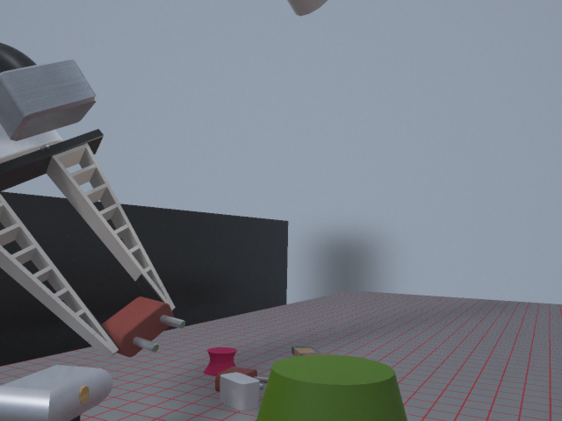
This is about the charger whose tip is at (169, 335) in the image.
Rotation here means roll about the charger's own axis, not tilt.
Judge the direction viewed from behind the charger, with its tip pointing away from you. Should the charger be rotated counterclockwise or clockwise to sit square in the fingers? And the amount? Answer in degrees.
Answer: Counterclockwise, 3°
